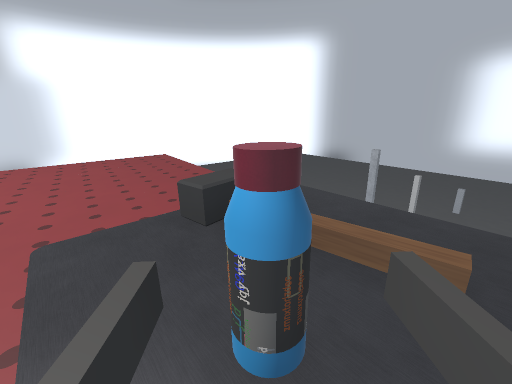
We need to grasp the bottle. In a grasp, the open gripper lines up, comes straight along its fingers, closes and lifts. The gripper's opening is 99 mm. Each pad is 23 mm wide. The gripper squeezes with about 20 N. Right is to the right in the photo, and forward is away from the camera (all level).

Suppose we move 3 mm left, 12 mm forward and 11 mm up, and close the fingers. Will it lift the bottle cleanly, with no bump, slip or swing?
Yes.

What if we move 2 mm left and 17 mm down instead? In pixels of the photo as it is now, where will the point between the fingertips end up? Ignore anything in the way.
(269, 308)

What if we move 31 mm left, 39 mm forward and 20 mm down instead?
(219, 266)

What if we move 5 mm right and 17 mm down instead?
(286, 309)

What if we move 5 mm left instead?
(262, 278)

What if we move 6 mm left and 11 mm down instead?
(261, 298)

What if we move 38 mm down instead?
(274, 344)

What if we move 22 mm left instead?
(224, 278)
